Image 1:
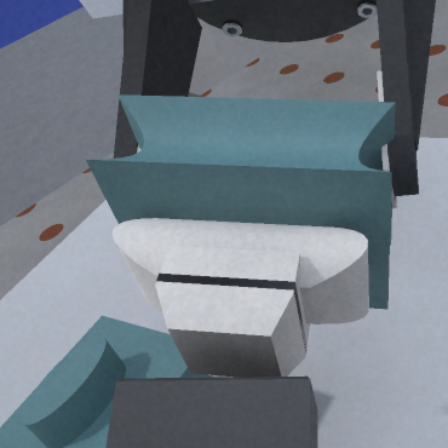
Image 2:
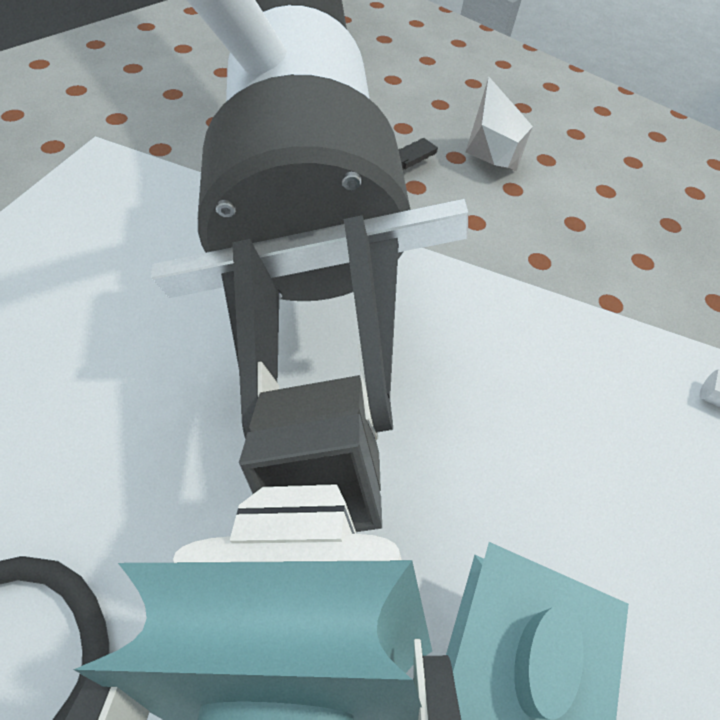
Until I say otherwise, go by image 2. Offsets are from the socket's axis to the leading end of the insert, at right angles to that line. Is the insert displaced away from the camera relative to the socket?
No
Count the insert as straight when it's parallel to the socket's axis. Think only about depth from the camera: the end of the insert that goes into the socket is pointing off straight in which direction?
Toward the camera
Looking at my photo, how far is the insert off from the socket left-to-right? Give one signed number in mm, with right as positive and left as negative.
-0.9 mm
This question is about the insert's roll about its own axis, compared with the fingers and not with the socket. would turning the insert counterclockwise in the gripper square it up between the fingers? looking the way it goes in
no
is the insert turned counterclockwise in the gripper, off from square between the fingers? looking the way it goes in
yes
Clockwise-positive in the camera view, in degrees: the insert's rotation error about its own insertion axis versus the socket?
2.6°
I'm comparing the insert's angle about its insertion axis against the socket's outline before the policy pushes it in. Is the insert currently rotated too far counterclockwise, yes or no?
No.
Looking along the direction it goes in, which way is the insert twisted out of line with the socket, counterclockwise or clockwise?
It's twisted 2.6° clockwise out of line.
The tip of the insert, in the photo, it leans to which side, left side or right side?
right
